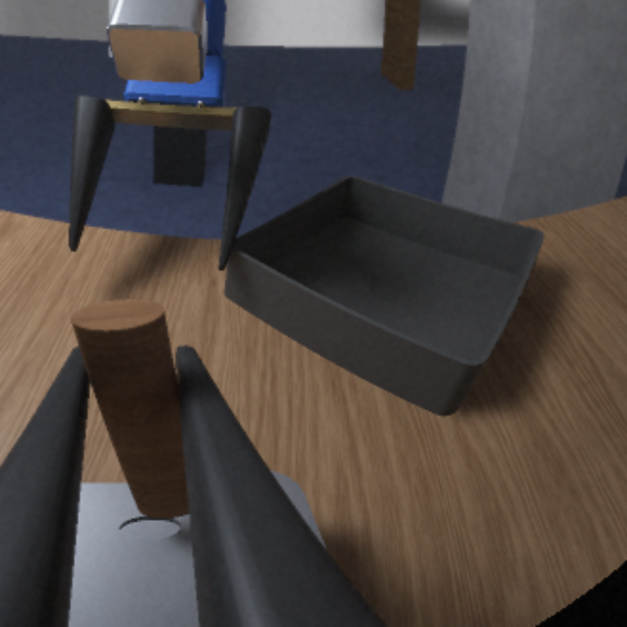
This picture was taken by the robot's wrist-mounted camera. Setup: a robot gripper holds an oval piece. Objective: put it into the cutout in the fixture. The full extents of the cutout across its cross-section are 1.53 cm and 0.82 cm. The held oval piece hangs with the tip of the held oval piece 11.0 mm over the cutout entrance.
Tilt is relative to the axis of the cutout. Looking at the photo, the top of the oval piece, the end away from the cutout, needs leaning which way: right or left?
right

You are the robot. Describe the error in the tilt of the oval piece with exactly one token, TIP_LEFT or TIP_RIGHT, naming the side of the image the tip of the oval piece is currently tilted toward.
TIP_RIGHT

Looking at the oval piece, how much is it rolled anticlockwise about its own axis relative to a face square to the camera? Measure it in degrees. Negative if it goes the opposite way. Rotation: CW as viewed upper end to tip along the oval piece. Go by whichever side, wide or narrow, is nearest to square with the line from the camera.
-10

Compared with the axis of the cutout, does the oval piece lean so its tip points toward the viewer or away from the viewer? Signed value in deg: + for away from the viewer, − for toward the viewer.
-1

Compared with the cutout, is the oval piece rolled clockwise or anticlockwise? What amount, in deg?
clockwise, 3°

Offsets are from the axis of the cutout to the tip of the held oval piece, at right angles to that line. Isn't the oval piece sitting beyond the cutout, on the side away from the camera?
Yes

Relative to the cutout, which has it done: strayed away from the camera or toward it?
away

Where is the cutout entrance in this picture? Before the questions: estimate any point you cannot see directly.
(150, 527)

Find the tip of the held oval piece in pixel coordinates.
(169, 506)

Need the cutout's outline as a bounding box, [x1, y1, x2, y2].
[119, 515, 181, 540]

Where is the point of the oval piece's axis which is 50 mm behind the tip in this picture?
(138, 400)

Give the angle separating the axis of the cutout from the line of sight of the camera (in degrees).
21°

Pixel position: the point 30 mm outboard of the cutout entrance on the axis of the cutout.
(153, 484)

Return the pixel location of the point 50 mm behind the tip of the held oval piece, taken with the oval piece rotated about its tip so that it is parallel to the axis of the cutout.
(182, 405)

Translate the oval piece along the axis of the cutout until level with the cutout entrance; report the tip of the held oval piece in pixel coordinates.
(167, 520)
